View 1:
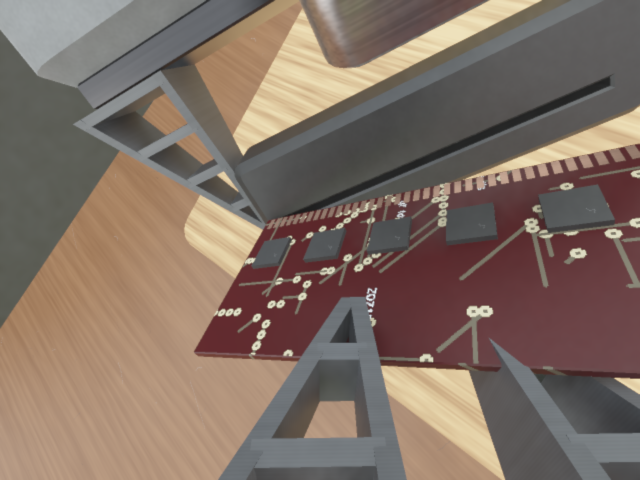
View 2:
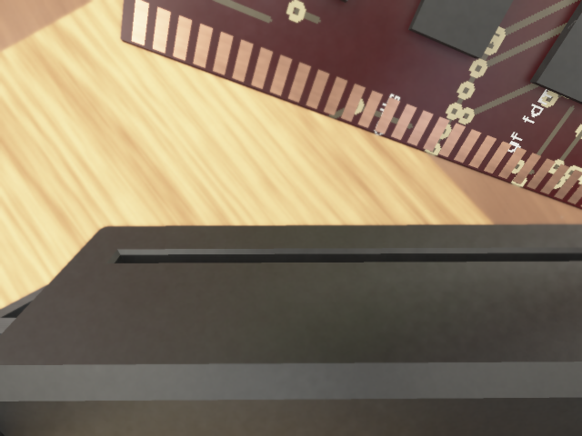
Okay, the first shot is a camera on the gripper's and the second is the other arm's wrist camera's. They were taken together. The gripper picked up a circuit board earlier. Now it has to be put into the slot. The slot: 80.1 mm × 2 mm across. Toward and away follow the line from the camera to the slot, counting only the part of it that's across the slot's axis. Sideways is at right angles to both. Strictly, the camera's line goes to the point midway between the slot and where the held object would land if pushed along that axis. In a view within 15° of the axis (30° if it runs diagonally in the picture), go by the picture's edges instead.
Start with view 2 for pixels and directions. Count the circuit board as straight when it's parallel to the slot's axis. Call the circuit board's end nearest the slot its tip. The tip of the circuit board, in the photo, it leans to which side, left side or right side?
left
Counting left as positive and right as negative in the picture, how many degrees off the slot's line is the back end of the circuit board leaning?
-14°
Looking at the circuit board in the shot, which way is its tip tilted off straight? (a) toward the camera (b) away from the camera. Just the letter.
a
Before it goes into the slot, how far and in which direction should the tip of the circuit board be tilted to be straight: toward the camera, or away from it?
14° away from the camera
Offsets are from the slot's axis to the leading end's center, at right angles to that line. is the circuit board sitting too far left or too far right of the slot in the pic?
too far right
